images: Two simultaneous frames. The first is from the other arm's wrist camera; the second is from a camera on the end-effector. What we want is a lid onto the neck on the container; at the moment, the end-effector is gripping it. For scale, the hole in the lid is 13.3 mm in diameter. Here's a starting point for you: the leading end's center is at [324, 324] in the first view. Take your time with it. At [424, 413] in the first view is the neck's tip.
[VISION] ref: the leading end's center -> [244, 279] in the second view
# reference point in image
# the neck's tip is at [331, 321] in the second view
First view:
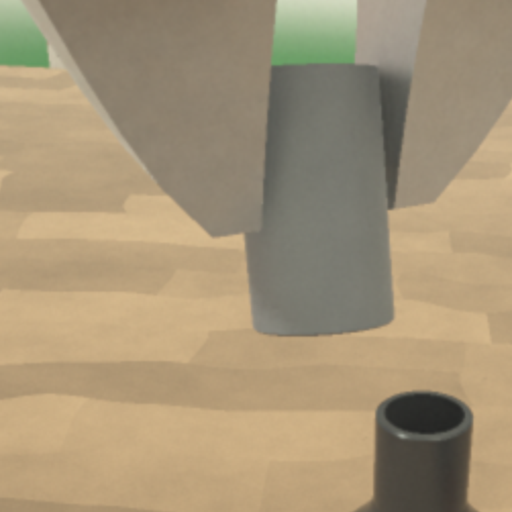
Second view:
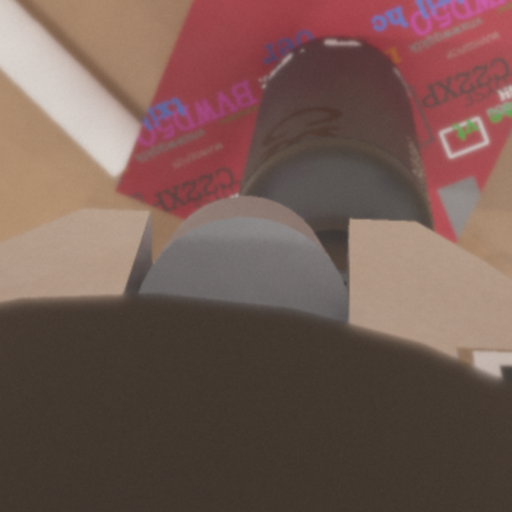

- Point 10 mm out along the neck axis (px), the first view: [428, 339]
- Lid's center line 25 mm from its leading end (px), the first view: [306, 105]
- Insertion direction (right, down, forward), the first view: [-0.07, 0.88, 0.47]
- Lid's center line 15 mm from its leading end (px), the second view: [243, 301]
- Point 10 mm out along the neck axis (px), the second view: [330, 364]
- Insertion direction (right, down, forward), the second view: [-0.01, -0.29, 0.96]
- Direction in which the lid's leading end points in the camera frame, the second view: [-0.08, 0.00, 1.00]
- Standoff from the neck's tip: 10.1 mm
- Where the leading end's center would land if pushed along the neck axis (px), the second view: [251, 241]
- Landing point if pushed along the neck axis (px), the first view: [324, 399]
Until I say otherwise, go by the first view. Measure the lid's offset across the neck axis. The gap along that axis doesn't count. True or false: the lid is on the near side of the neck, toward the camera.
False
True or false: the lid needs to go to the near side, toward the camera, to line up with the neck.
True
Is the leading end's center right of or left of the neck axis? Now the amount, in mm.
Left, 12.1 mm
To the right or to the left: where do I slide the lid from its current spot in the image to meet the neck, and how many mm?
To the right, 12.1 mm
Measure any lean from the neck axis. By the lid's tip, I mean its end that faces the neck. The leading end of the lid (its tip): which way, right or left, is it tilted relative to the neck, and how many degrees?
Right, 5.2°
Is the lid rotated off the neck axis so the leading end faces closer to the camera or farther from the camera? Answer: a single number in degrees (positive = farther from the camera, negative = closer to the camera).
-16.0
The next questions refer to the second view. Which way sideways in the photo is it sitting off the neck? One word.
left
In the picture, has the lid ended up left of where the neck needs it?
Yes
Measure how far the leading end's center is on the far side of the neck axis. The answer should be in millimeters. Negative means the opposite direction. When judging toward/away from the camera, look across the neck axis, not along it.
-8.3
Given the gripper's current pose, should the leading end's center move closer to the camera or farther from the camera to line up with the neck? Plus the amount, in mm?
Farther, 8.3 mm
